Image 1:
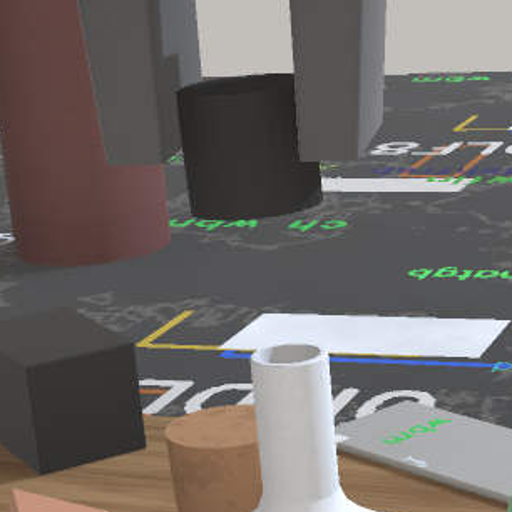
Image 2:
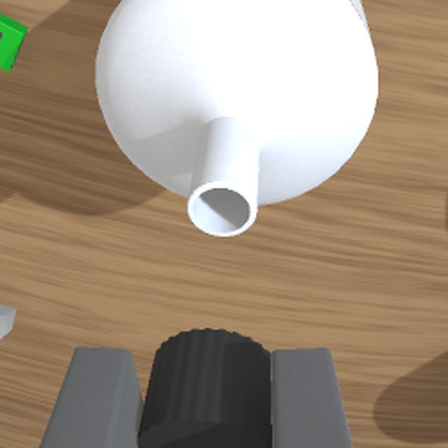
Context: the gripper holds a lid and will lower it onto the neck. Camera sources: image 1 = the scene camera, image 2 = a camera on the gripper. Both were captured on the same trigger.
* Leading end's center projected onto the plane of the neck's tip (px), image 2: (225, 261)
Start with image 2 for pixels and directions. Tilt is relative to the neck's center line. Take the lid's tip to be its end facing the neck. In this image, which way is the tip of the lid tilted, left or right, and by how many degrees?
Right, 1.6 degrees
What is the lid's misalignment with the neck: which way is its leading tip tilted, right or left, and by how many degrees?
Right, 1.6 degrees
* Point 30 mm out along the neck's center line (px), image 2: (205, 365)
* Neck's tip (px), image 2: (221, 210)
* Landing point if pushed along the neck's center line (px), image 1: (273, 378)
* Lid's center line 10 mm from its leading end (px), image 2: (207, 428)
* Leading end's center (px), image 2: (215, 369)
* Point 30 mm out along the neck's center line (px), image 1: (268, 125)
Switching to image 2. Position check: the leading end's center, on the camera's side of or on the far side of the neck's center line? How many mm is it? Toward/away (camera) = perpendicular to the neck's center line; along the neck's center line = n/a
10 mm to the far side
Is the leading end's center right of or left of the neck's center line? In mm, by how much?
1 mm right
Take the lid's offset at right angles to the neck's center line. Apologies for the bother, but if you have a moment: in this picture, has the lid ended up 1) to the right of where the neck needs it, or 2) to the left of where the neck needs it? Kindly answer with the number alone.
1
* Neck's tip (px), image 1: (288, 353)
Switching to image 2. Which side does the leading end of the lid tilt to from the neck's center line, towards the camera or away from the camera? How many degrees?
0.4° away
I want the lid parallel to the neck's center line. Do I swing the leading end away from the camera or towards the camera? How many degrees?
0.4° towards
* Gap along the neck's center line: 22 mm
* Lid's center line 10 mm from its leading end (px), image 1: (247, 123)
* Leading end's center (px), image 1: (257, 205)
